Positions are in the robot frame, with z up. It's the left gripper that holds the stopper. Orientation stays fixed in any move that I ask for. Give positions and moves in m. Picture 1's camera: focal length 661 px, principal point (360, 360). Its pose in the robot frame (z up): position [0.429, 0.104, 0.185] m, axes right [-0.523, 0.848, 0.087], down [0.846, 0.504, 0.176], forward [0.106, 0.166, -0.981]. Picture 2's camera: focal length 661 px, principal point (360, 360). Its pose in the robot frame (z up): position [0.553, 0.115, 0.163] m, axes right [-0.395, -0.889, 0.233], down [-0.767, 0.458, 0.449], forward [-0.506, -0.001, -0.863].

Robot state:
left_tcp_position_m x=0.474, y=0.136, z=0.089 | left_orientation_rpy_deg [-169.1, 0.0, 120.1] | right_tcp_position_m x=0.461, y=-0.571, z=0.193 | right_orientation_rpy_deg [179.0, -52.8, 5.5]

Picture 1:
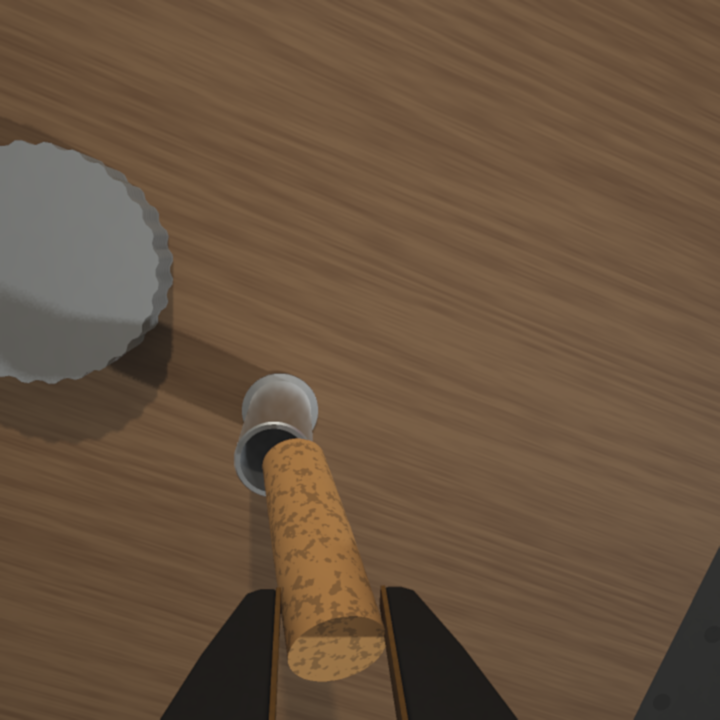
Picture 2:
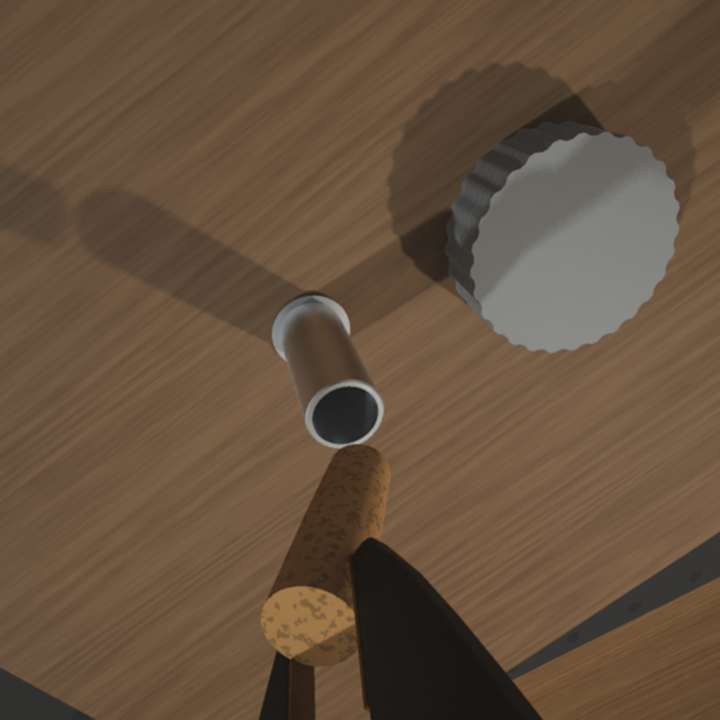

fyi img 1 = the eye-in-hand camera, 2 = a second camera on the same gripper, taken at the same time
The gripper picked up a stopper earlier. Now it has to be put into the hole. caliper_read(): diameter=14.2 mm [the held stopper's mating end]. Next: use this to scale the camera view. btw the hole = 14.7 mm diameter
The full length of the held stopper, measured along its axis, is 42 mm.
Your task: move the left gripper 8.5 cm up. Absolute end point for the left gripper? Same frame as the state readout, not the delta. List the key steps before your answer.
Now at x=0.474, y=0.136, z=0.089
Move by x=0.000, y=0.000, z=0.085
x: 0.474 + 0.000 = 0.474
y: 0.136 + 0.000 = 0.136
z: 0.089 + 0.085 = 0.174
Final answer: x=0.474, y=0.136, z=0.174
